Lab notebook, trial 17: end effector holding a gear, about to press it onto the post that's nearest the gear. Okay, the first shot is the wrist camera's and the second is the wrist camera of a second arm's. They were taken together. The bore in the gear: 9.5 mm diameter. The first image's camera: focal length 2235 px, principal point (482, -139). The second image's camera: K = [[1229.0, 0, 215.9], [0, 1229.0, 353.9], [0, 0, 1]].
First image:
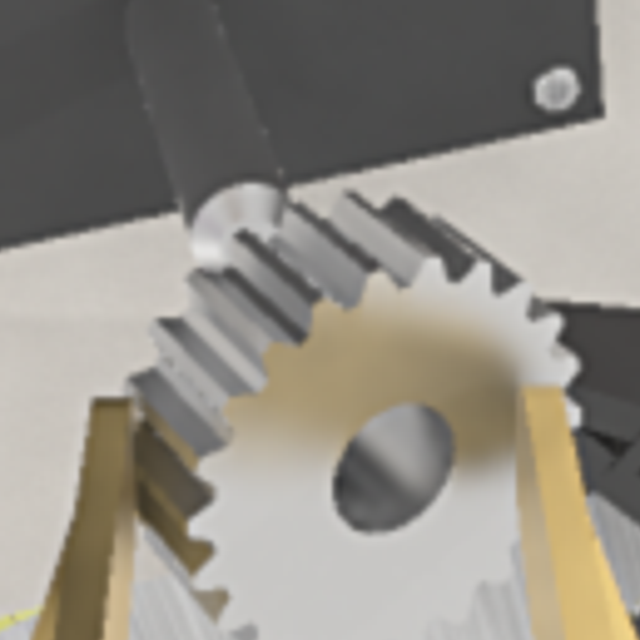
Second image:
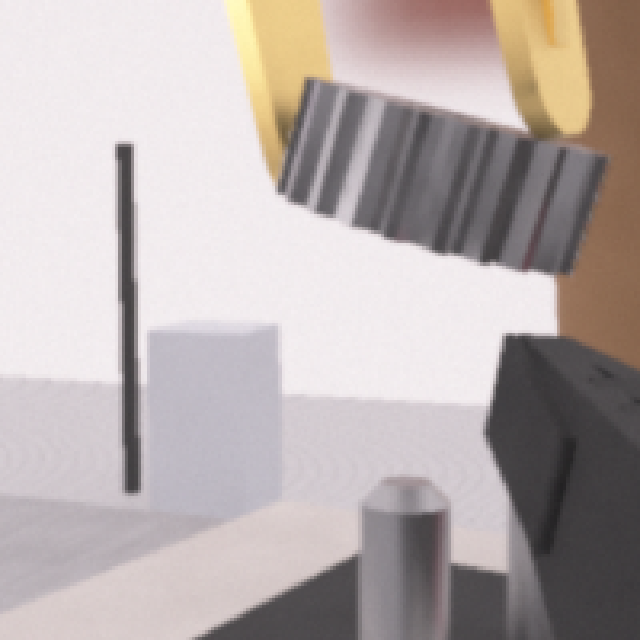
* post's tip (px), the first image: (250, 245)
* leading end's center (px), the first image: (313, 391)
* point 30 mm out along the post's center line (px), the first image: (331, 469)
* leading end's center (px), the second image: (422, 228)
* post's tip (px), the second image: (405, 481)
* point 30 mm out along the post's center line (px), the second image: (408, 177)
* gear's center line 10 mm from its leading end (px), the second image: (452, 129)
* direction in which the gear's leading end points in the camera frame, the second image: [-0.24, 0.94, 0.26]
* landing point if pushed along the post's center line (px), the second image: (419, 475)
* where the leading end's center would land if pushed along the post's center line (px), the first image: (247, 213)

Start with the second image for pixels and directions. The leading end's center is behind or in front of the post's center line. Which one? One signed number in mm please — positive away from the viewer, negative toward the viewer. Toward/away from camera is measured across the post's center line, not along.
2.7

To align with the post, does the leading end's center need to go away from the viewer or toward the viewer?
toward

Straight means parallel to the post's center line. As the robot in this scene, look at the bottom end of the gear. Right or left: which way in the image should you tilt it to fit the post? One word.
right

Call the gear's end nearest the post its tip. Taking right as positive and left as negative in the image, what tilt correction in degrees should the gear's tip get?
15.8°

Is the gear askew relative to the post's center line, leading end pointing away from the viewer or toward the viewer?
away

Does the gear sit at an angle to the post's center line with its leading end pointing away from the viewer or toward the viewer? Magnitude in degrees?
5.3° away

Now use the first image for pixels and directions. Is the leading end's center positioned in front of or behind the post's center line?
in front
